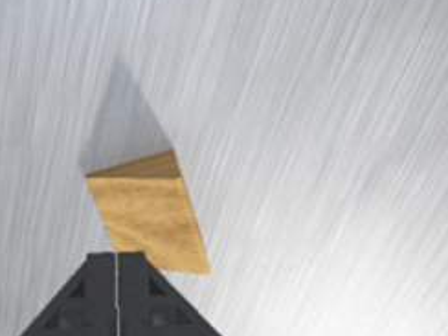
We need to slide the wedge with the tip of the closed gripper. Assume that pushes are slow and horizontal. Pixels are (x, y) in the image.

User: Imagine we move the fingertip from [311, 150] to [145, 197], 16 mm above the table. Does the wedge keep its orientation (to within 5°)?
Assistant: No.
